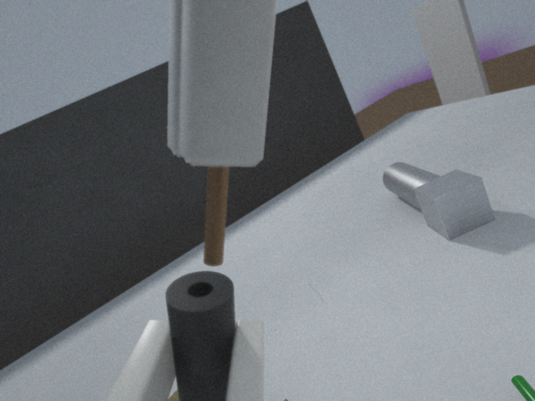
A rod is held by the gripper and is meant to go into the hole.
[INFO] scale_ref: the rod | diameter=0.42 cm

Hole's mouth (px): (200, 289)
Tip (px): (213, 261)
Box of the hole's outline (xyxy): [187, 282, 213, 297]
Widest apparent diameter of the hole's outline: 26 px
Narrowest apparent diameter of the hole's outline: 15 px
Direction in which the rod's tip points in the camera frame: [-0.09, 0.97, 0.25]
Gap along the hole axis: 5.9 mm
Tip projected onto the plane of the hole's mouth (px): (214, 284)
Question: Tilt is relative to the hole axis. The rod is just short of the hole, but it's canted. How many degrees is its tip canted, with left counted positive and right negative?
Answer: +6°
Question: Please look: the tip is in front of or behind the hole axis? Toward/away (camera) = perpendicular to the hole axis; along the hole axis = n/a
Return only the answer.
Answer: Behind
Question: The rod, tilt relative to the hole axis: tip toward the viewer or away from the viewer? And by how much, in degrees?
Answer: 5° toward
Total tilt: 8°
